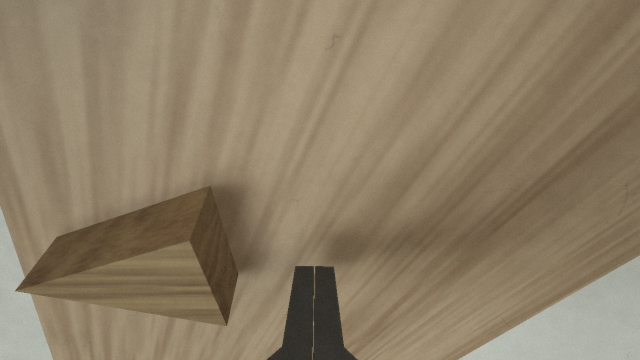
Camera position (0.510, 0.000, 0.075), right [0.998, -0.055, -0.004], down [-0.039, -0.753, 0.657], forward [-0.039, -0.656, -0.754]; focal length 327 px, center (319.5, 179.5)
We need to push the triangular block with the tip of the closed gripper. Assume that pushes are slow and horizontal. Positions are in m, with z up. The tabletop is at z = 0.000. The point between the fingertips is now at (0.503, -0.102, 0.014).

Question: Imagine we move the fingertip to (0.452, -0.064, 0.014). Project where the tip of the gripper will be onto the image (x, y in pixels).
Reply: (123, 217)

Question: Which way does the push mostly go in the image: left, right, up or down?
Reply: left

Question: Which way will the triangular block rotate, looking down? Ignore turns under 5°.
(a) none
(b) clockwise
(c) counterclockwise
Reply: c
